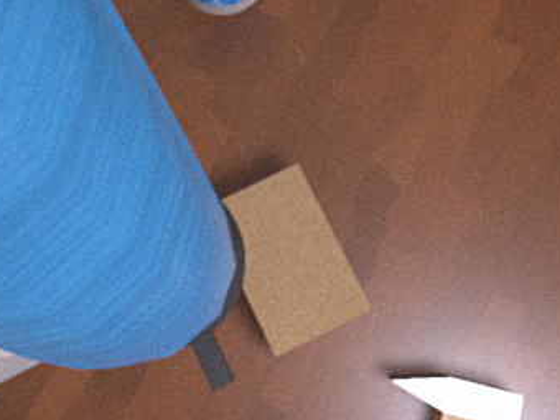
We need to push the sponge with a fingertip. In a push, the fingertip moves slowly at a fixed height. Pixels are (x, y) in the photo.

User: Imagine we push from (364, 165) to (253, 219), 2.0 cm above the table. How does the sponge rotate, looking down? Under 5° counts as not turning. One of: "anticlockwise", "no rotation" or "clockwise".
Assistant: anticlockwise
